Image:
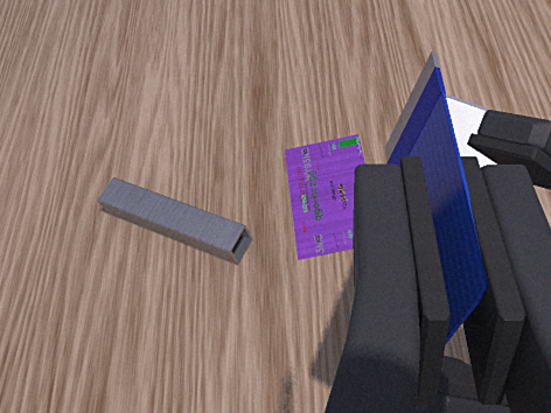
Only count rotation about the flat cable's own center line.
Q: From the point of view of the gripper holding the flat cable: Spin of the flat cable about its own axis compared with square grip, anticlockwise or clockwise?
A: clockwise
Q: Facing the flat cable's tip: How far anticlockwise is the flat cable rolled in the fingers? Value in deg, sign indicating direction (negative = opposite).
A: 17.2
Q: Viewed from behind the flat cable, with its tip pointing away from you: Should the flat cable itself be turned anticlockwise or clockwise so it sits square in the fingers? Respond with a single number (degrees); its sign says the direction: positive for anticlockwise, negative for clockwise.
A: 17.2
